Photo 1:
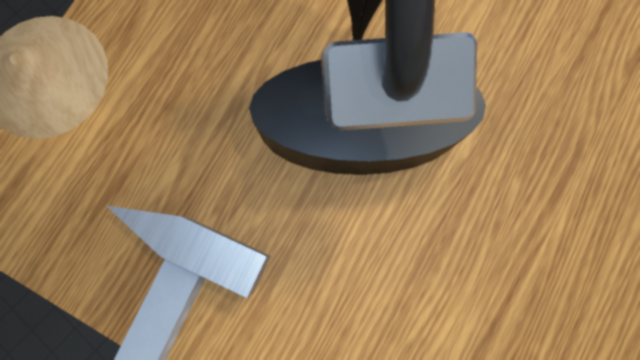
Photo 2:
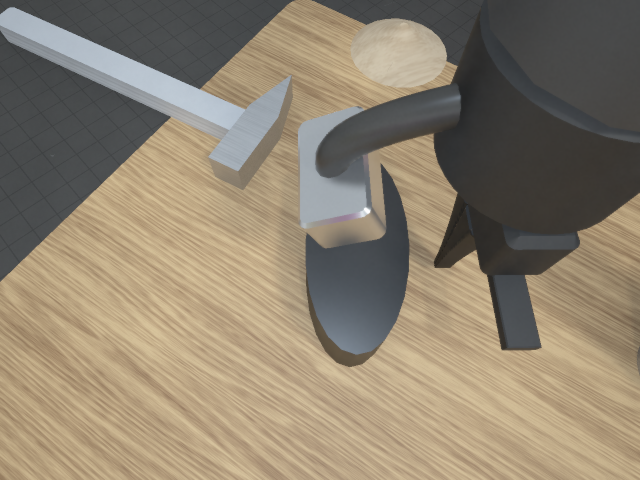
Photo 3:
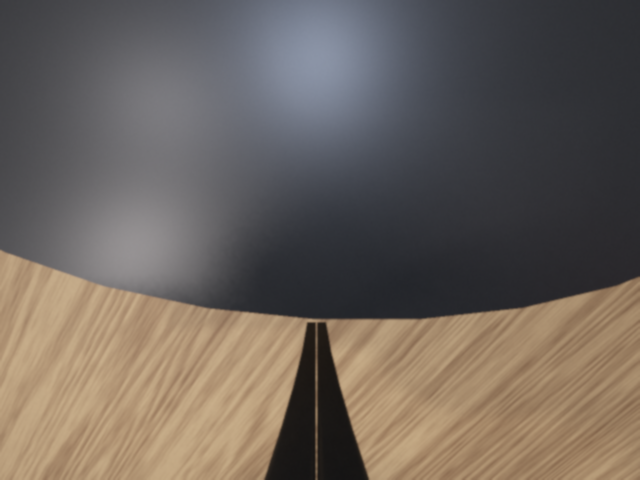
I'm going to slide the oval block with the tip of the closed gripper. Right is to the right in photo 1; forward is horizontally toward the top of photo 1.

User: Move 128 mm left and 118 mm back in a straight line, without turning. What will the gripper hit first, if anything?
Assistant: The oval block
